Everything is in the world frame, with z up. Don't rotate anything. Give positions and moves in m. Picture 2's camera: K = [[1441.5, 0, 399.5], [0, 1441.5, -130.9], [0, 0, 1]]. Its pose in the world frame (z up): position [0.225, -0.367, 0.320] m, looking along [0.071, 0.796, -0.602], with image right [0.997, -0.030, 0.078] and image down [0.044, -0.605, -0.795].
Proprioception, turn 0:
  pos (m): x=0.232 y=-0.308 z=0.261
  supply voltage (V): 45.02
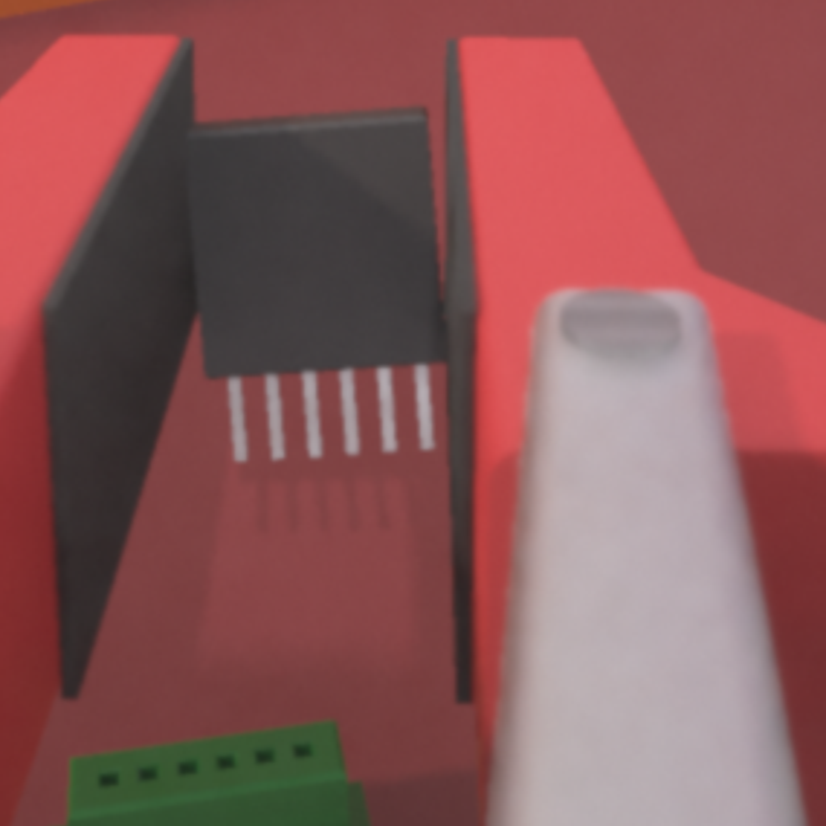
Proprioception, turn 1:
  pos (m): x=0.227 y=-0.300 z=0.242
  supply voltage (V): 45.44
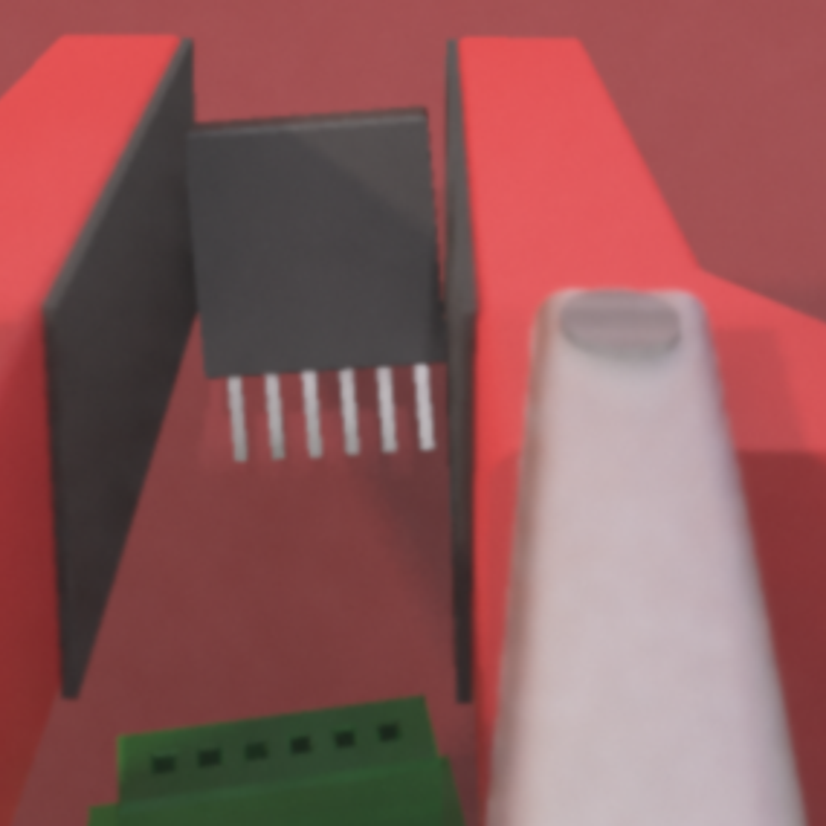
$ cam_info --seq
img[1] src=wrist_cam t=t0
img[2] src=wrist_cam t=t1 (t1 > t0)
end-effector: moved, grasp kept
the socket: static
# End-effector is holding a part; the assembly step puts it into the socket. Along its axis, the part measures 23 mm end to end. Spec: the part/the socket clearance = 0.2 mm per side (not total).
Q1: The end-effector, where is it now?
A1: x=0.227 y=-0.300 z=0.242
